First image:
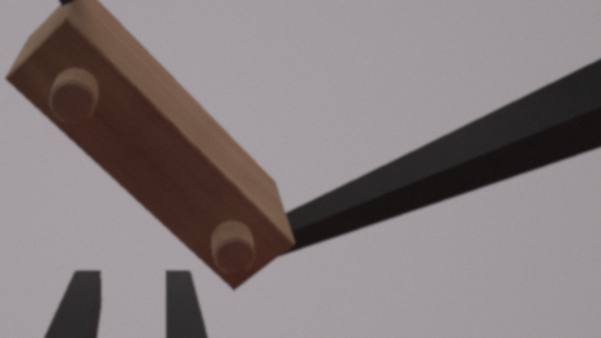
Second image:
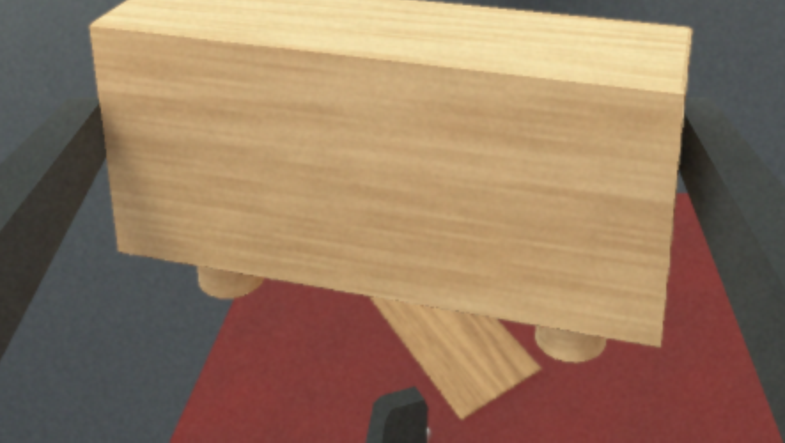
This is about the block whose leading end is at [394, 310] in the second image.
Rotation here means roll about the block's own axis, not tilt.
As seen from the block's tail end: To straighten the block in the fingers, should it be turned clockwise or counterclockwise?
counterclockwise
